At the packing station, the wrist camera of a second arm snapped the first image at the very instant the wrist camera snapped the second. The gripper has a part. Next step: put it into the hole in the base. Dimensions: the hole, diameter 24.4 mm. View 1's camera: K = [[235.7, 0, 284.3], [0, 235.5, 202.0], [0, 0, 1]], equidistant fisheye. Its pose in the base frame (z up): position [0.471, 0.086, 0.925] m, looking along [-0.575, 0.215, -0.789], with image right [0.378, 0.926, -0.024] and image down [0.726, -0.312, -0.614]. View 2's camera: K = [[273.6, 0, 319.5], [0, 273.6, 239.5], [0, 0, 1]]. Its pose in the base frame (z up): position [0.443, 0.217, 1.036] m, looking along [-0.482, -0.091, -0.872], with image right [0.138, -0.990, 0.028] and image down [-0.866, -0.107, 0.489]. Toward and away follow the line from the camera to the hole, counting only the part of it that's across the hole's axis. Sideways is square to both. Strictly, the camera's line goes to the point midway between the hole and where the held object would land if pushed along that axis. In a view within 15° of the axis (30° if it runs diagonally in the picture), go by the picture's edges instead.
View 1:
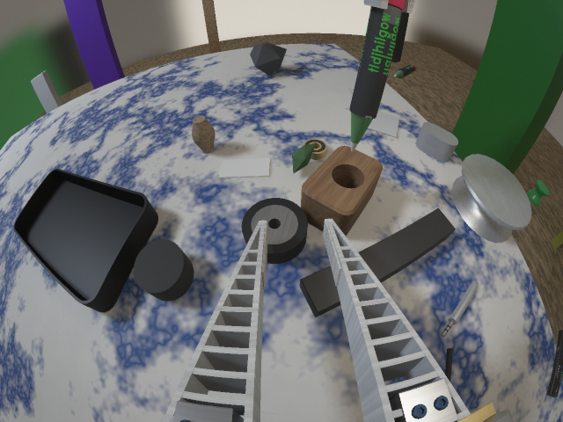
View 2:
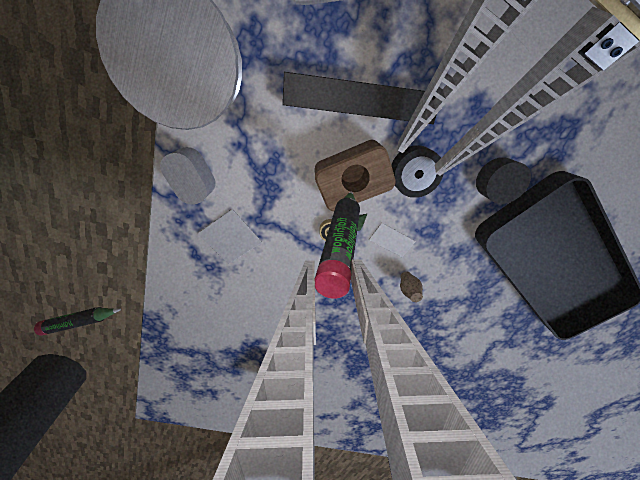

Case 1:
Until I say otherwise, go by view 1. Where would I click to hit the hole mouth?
[348, 175]

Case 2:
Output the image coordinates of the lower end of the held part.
[352, 150]

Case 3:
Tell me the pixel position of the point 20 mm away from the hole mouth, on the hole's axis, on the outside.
[353, 154]

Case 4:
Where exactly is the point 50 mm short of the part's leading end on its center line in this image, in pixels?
[370, 82]

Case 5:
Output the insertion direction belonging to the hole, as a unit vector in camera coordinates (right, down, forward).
[0.02, 0.61, 0.79]

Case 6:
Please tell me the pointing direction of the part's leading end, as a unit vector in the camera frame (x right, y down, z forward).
[-0.11, 0.75, 0.65]

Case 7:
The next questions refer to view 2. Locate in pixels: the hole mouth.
[355, 178]

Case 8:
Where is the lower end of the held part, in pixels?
[351, 192]

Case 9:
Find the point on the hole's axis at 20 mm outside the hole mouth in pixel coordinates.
[359, 186]

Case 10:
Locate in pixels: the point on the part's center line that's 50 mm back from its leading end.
[344, 223]

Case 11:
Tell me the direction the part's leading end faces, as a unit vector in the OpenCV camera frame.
[0.18, -0.56, 0.81]

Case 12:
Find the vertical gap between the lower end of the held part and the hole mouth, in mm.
16 mm

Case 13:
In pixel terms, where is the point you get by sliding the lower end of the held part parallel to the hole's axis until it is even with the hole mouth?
[348, 186]

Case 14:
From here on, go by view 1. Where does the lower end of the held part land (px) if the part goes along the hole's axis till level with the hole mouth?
[348, 167]

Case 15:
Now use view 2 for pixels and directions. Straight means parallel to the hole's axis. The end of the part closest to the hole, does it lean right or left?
It leans right.

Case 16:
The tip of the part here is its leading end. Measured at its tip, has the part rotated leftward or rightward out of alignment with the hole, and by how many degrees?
Rightward, 13°

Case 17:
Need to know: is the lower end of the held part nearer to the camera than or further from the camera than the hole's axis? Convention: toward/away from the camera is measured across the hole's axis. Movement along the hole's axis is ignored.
further

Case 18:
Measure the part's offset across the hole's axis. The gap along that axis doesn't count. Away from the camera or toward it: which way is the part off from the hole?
away

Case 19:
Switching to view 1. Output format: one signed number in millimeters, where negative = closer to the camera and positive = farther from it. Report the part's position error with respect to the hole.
8

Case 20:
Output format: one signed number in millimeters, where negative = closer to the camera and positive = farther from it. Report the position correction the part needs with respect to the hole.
-8

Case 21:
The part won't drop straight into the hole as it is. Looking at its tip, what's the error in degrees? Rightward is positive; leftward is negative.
-3°

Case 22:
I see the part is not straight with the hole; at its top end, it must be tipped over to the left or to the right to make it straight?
It must be tipped to the left.
